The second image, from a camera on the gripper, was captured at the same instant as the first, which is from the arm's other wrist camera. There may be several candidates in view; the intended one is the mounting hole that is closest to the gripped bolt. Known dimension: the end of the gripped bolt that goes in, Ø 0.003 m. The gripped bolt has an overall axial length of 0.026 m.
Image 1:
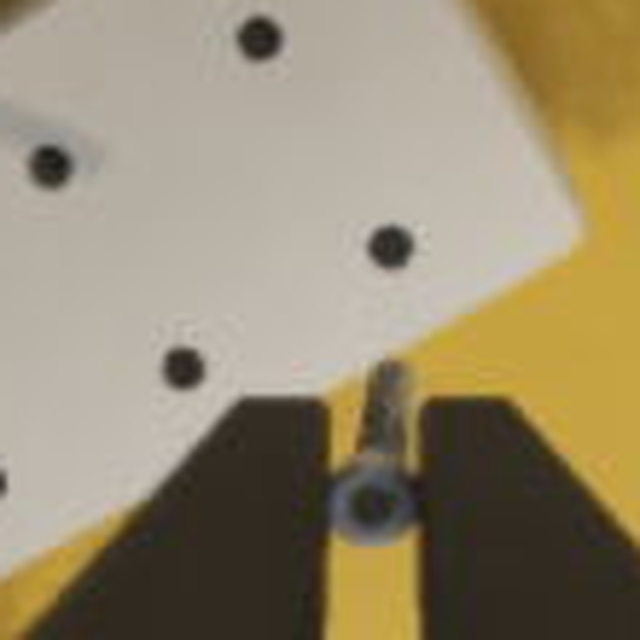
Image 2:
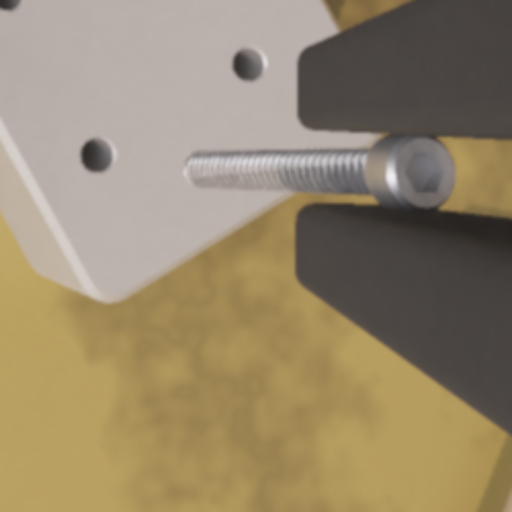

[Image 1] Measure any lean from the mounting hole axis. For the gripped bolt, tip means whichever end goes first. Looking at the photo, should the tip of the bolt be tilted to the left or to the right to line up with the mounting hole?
To the left.
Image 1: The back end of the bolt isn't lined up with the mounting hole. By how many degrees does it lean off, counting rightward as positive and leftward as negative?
-3°
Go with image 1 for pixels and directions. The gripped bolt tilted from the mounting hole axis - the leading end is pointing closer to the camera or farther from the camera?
Farther
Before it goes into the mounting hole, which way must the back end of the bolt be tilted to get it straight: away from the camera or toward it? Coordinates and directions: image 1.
The back end must be tilted 5° away from the camera.
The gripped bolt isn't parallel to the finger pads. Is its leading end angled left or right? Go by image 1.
Right
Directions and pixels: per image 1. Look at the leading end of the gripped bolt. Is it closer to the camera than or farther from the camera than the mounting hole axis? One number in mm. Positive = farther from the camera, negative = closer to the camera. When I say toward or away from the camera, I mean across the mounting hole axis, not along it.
+1.1
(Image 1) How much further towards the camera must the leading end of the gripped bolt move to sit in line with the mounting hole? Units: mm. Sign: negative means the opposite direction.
+1.1
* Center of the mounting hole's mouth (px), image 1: (390, 247)
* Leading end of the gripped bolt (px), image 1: (392, 379)
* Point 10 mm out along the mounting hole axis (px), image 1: (391, 287)
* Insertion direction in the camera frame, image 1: [0.03, -0.23, 0.97]
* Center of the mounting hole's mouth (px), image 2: (97, 155)
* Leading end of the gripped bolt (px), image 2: (199, 169)
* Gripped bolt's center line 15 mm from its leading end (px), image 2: (312, 171)
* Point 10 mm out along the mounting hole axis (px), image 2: (135, 160)
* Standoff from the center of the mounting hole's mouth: 26.2 mm
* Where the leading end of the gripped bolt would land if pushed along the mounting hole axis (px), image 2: (86, 155)
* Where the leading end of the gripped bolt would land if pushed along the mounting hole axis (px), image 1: (390, 262)
